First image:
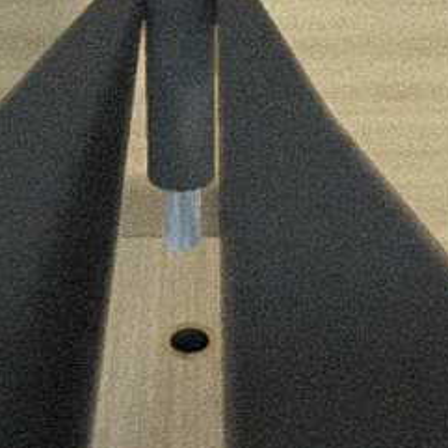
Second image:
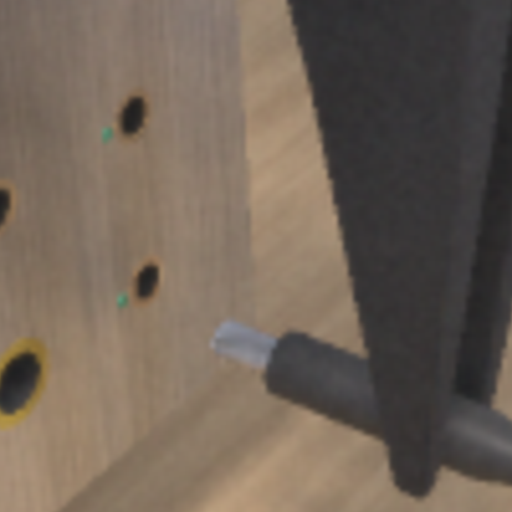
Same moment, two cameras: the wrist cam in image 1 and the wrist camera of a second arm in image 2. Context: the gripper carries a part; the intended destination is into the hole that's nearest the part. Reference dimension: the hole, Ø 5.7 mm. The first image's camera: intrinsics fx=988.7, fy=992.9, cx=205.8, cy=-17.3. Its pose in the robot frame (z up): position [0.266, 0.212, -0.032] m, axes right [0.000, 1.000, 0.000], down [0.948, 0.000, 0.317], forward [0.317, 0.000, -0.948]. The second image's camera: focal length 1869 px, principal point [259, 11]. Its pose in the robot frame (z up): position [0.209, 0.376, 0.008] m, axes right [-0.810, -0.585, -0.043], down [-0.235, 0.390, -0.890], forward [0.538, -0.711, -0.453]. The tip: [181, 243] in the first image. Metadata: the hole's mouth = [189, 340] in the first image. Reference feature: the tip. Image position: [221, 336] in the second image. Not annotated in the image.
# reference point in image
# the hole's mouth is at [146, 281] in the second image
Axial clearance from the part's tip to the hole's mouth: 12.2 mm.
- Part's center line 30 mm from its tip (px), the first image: [180, 46]
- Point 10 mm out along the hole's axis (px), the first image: [189, 279]
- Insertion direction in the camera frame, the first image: [0.00, 0.95, 0.32]
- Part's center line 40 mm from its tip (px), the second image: [465, 436]
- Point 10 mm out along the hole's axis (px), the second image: [201, 303]
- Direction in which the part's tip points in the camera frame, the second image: [-0.81, -0.23, 0.54]
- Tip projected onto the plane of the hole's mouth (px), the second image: [154, 309]
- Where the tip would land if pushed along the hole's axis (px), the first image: [182, 315]
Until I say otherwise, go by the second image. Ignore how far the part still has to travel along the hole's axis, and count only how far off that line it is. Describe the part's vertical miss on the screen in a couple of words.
Too far down
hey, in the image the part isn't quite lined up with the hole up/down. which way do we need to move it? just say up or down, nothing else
up
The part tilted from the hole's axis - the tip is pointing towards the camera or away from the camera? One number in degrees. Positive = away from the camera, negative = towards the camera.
0.0
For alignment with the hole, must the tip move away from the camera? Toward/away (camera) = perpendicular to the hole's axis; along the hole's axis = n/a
No
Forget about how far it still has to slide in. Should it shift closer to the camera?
Yes
